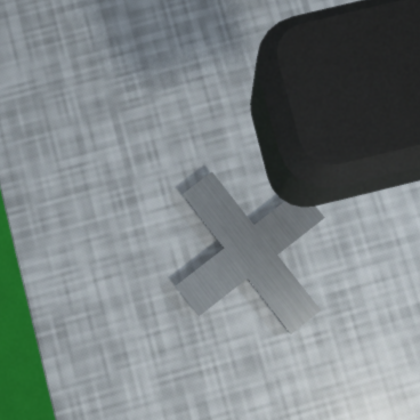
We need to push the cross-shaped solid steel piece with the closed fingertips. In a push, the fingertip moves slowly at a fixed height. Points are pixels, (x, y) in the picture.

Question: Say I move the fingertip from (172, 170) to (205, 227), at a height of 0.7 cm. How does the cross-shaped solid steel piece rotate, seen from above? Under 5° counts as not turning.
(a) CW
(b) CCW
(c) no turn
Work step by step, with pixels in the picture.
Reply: In the picture, it goes mostly down.
The center of mass is at (250, 251).
The push's line passes left of the center of mass.
Pushing down, left of the center of mass, turns it counterclockwise.
Answer: b
